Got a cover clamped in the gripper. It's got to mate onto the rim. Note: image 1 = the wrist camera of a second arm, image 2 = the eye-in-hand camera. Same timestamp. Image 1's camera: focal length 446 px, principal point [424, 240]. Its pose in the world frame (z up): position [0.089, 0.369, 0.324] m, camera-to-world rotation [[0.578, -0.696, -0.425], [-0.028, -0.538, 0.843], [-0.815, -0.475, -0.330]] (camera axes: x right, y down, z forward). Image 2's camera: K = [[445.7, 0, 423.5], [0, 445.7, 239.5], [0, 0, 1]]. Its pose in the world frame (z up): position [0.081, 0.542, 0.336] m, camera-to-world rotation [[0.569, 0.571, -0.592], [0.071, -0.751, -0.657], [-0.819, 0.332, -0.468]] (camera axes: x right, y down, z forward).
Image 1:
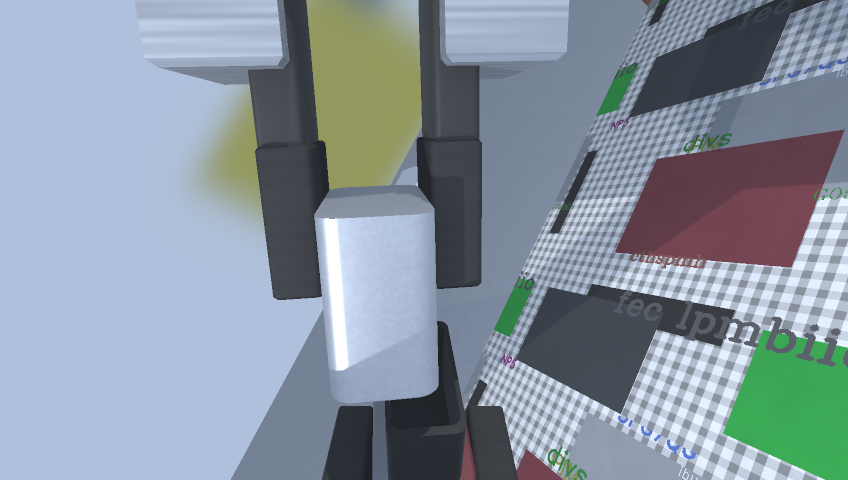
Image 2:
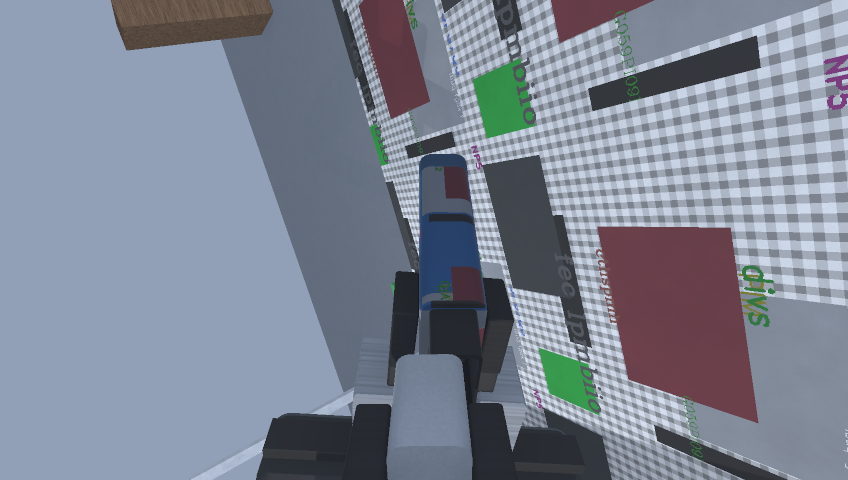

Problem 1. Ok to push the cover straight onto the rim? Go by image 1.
Not yet. Tilt the cover's rear end 18 degrees toward the camera, pivoting on its leading end. Move the cover 0.70 cm right. Then slide it straight on.
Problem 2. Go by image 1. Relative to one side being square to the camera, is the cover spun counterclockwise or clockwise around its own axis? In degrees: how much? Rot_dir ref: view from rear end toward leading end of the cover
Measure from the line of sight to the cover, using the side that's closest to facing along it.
0 degrees
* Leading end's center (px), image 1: [383, 352]
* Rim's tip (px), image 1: [420, 371]
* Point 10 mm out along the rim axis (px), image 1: [421, 333]
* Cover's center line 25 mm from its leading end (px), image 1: [375, 222]
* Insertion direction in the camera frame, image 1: [-0.02, 0.84, 0.54]
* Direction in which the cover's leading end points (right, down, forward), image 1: [0.03, 0.97, 0.26]
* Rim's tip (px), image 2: [454, 383]
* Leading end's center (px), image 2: [429, 400]
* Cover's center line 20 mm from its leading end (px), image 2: [429, 462]
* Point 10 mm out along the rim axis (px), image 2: [456, 417]
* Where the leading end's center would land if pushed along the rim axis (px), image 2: [429, 382]
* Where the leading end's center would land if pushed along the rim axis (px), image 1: [384, 371]
